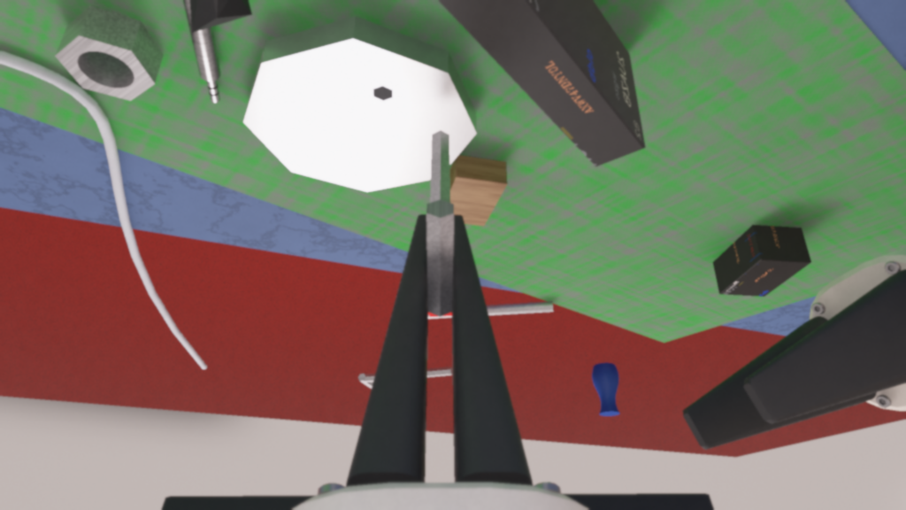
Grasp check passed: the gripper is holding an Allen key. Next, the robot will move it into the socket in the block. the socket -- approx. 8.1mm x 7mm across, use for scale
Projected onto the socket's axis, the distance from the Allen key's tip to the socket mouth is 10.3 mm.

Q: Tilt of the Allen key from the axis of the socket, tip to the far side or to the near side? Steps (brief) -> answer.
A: If it were straight, the Allen key would be seen about 52° from end-on
It's seen about 30° from end-on
Its back end leans 52 - 30 = 22° to the near side, so its tip points to the far side
So: far side
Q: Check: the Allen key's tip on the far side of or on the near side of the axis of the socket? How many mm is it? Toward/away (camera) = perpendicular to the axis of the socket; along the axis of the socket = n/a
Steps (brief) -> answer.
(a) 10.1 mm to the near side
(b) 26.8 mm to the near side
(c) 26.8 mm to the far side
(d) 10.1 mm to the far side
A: Tip at [440, 138], socket at [383, 93]
Gap along the axis ≈ 10.3 mm
Pushed straight in, it lands at [440, 115]
Its miss has a component of 18.9 px to the far side
Scale that way ≈ 1.87 px/mm
Offset = 18.9 / 1.87 = 10.1 mm
So: d
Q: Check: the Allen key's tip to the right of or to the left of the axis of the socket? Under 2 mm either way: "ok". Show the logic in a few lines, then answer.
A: Tip at [440, 138], socket at [383, 93]
Gap along the axis ≈ 10.3 mm
Pushed straight in, it lands at [440, 115]
Its miss has a component of 58.8 px right
Scale that way ≈ 2.78 px/mm
Offset = 58.8 / 2.78 = 21.2 mm
So: right
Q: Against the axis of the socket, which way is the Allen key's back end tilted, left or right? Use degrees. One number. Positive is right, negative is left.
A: -1
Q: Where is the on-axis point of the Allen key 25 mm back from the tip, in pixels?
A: [440, 176]
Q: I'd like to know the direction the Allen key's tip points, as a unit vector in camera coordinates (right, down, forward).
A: [-0.01, -0.65, 0.76]
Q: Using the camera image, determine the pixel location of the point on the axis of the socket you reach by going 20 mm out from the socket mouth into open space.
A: [379, 138]
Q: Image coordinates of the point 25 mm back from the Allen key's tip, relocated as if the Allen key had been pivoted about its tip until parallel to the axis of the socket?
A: [439, 196]
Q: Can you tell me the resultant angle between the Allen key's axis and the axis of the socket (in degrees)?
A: 22 degrees
